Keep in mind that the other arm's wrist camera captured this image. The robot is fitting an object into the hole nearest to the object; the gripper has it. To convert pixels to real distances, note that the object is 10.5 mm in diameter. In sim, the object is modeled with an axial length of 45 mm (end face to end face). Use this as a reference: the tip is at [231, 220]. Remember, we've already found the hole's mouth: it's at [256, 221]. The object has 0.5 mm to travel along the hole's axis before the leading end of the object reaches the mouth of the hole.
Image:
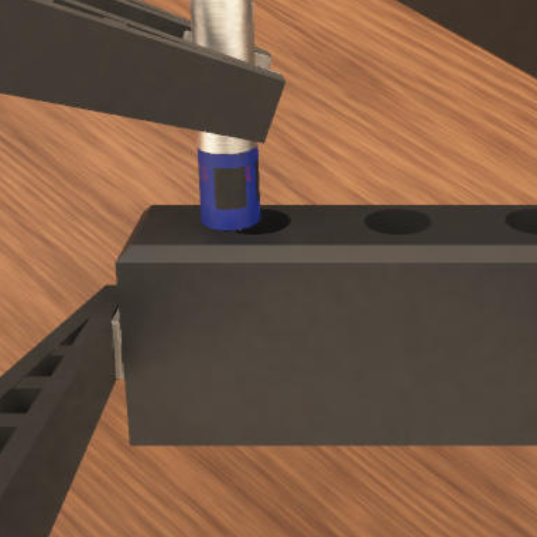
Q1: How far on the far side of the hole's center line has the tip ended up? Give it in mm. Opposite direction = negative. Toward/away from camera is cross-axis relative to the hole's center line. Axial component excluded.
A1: 0
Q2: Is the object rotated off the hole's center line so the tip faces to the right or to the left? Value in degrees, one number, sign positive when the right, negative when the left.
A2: 0
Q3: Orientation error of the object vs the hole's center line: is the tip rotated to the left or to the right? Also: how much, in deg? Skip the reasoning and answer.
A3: 0°
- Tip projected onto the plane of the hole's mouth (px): [231, 223]
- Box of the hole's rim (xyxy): [222, 209, 290, 234]
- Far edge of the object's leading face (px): [231, 210]
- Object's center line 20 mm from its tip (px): [226, 113]
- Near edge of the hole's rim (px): [257, 234]
